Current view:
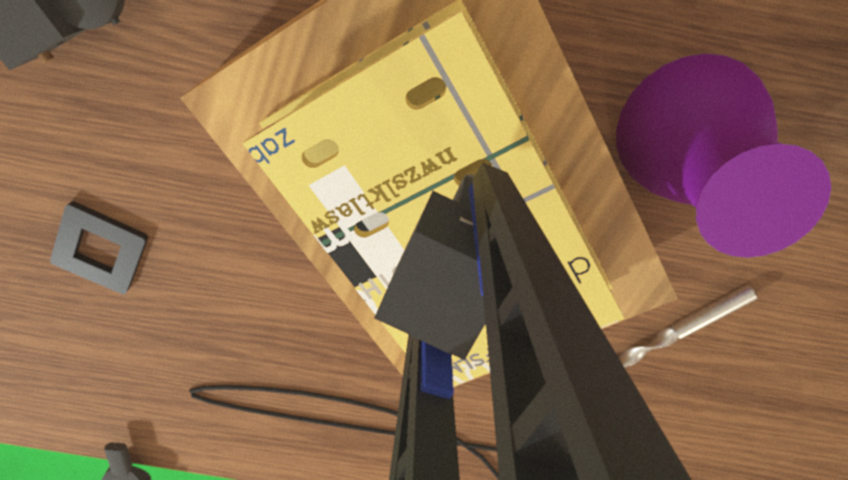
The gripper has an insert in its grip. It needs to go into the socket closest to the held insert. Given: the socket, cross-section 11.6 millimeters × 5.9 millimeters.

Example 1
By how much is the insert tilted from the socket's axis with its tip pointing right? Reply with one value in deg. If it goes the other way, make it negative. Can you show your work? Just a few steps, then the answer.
Tip at (466, 192)
50 mm back along its center line: (447, 269)
If it were straight, that would be at (470, 305)
The difference has a component of 20.5 px left
At about 5.18 px/mm, that's 20.5 / 5.18 = 4.0 mm
Its rear end leans asin(4.0 / 50) = 5° that way, so its tip points right
=> 5
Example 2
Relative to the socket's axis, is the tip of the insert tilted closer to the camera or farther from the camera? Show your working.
Tip at (466, 192)
50 mm back along its center line: (447, 269)
If it were straight, that would be at (470, 305)
The difference has a component of 34.5 px closer to the camera
At about 4.24 px/mm, that's 34.5 / 4.24 = 8.1 mm
Its rear end leans asin(8.1 / 50) = 9° that way, so its tip points farther from the camera
=> farther
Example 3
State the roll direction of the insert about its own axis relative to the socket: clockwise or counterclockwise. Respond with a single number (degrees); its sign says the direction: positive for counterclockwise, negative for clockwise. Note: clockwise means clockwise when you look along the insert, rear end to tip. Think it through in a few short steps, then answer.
Across its tip, its midline runs from (458, 188) to (475, 196)
Matched to the socket, that would run from (462, 184) to (471, 200)
So it's rolled about 36° counterclockwise
=> 36
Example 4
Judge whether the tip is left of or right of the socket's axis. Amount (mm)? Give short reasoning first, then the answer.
Tip at (466, 192), socket at (473, 173)
Gap along the axis ≈ 9.8 mm
Pushed straight in, it lands at (466, 177)
Its miss has a component of 7.3 px left
Scale that way ≈ 3.58 px/mm
Offset = 7.3 / 3.58 = 2.0 mm
=> left, 2.0 mm
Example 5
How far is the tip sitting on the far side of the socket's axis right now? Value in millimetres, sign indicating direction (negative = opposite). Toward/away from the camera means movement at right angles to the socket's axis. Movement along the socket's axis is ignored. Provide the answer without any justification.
1.1
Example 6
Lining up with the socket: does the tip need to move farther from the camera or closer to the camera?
closer
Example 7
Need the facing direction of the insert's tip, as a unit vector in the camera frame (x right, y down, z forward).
[0.14, -0.37, 0.92]
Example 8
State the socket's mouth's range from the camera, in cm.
17.0 cm
